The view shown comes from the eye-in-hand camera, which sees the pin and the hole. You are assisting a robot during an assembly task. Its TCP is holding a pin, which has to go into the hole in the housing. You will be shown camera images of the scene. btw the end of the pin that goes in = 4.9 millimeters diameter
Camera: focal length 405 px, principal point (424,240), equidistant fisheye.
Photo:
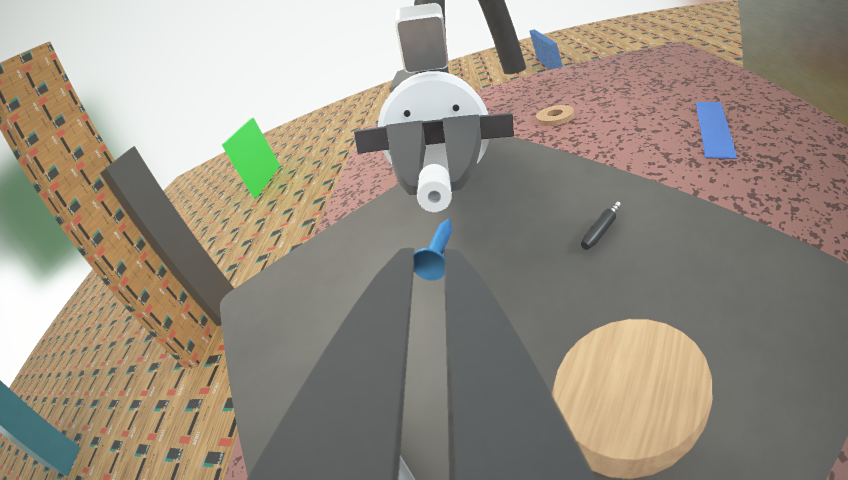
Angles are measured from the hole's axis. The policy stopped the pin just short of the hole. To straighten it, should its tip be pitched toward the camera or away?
Its tip should be pitched away from the camera.
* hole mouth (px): (434,196)
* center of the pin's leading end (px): (449,218)
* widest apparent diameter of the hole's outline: 13 px
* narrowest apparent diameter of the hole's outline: 12 px
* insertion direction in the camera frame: [0.02, -0.45, 0.89]
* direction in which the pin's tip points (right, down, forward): [0.26, -0.52, 0.81]
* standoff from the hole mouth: 21.1 mm
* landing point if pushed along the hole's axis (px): (447,197)
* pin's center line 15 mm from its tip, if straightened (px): (451,238)
